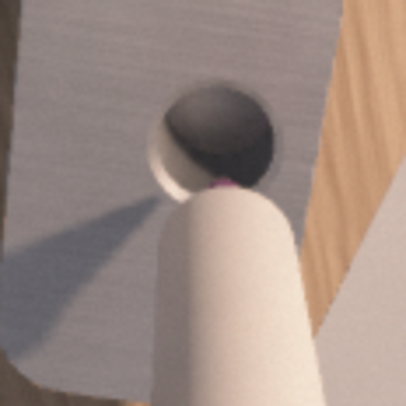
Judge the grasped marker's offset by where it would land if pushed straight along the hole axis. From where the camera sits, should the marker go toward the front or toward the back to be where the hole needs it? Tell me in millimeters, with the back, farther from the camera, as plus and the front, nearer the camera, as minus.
-1.5 mm
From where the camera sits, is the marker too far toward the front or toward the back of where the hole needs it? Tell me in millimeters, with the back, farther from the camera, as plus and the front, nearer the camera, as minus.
+1.5 mm
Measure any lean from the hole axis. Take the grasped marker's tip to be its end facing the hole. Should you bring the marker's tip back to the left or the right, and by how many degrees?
The right, 3°
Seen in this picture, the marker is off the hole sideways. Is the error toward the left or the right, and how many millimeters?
Toward the right, 1.3 mm
